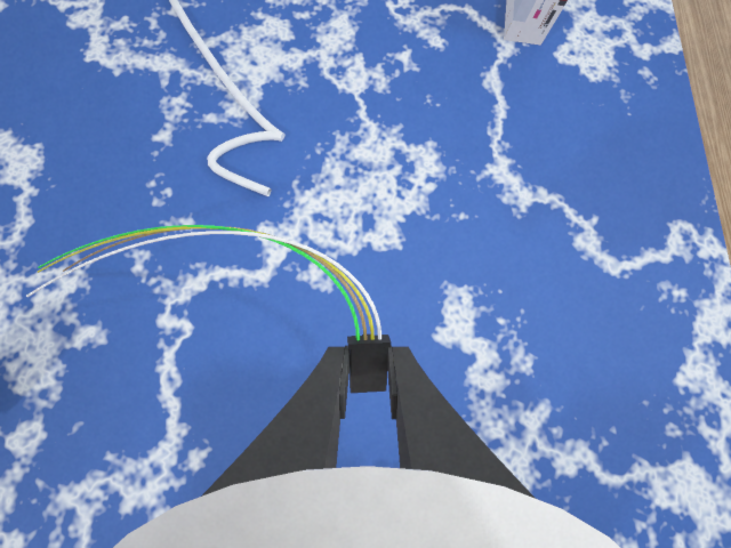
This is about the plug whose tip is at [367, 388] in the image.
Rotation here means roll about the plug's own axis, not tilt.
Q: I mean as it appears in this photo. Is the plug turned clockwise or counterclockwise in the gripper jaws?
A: counterclockwise
